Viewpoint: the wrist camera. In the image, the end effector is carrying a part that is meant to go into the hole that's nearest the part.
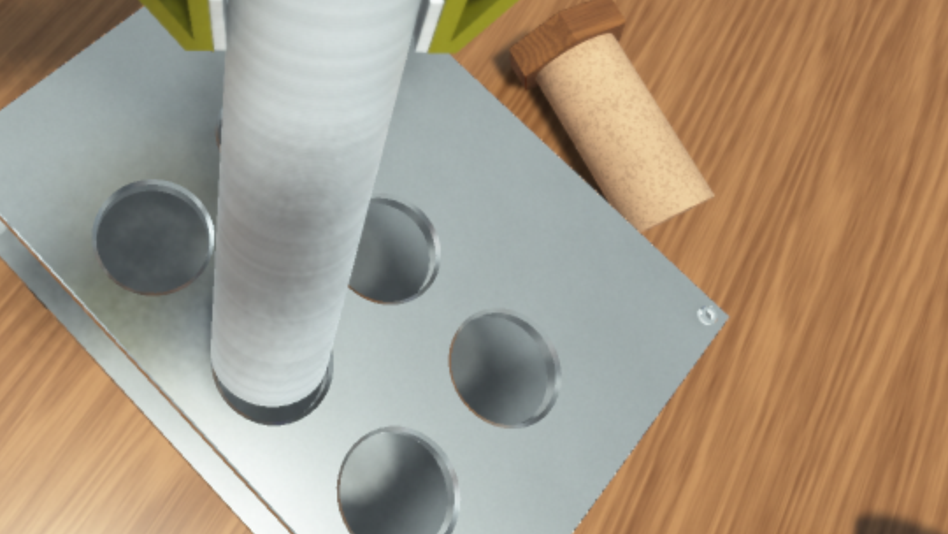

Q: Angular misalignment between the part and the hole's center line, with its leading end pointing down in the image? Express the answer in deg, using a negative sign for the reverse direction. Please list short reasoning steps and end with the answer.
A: Leading end at (269, 351)
50 mm back along its center line: (288, 224)
If it were straight, that would be at (317, 304)
The difference has a component of 83.5 px up in the image
At about 5.03 px/mm, that's 83.5 / 5.03 = 16.6 mm
Its tail end leans asin(16.6 / 50) = 19° that way, so its leading end points down in the image
Answer: 19
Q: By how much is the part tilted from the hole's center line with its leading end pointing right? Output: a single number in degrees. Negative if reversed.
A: 5
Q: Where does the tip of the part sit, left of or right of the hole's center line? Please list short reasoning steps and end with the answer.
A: Leading end at (269, 351), hole at (273, 360)
Gap along the axis ≈ 8.4 mm
Pushed straight in, it lands at (263, 357)
Its miss has a component of 9.4 px left
Scale that way ≈ 3.96 px/mm
Offset = 9.4 / 3.96 = 2.4 mm
Answer: Left
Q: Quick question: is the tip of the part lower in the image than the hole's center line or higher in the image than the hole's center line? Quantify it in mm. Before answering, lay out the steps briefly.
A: Leading end at (269, 351), hole at (273, 360)
Gap along the axis ≈ 8.4 mm
Pushed straight in, it lands at (263, 357)
Its miss has a component of 3.2 px up in the image
Scale that way ≈ 4.05 px/mm
Offset = 3.2 / 4.05 = 0.8 mm
Answer: 0.8 mm higher
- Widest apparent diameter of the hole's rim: 119 px
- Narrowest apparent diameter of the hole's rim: 113 px
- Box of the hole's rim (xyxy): [215, 303, 329, 420]
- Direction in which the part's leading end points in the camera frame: [-0.07, 0.66, 0.75]
